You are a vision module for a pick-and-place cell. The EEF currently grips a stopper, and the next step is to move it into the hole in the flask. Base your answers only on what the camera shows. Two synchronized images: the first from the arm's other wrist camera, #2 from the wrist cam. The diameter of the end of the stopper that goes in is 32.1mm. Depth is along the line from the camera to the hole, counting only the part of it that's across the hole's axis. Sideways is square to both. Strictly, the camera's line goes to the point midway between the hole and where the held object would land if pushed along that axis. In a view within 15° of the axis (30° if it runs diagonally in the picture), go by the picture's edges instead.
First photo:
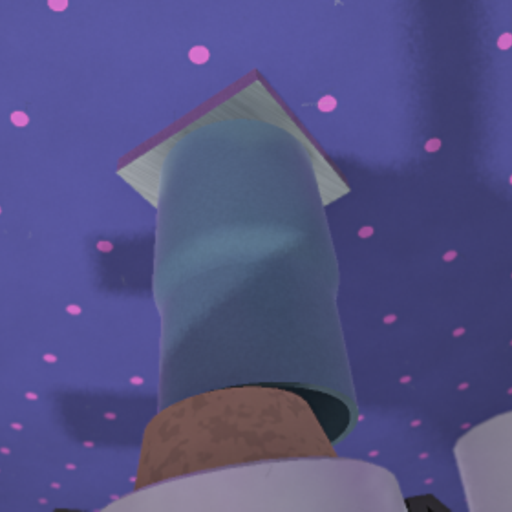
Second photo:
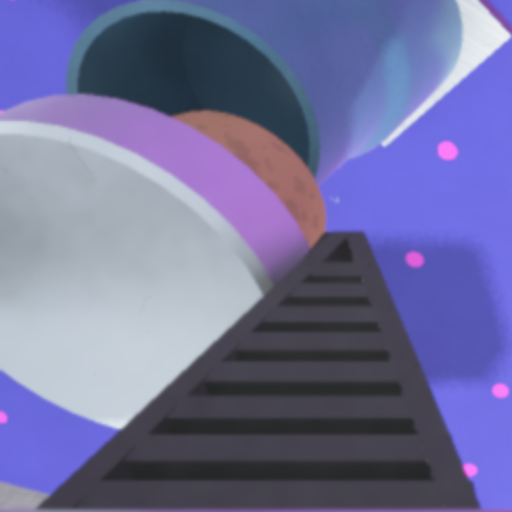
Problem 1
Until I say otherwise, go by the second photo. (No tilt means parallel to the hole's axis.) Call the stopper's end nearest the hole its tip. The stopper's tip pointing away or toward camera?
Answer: toward
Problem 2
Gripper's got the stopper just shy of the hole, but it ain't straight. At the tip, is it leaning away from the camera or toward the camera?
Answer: Toward
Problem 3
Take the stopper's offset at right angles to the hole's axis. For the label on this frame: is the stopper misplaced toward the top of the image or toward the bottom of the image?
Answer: Bottom
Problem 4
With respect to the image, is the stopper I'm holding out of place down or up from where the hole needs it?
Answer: down
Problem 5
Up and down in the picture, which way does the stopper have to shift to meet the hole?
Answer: Up
